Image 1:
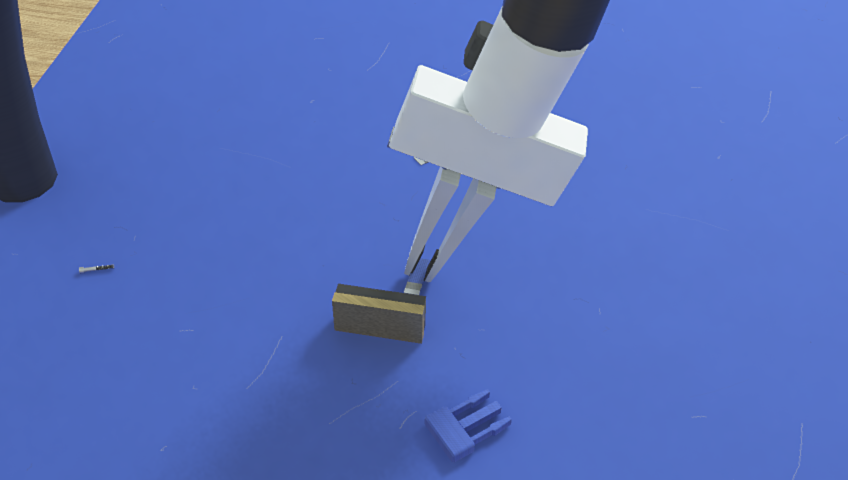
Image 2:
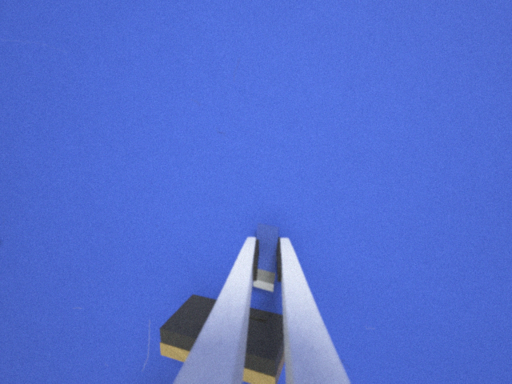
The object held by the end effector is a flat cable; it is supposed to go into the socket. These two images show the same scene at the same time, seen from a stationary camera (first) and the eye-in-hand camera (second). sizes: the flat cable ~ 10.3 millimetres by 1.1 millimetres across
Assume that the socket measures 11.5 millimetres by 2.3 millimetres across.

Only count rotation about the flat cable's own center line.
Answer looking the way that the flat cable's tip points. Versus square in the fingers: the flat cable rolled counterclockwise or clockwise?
clockwise
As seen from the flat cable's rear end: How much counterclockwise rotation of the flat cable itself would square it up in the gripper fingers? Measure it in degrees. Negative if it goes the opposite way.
+19
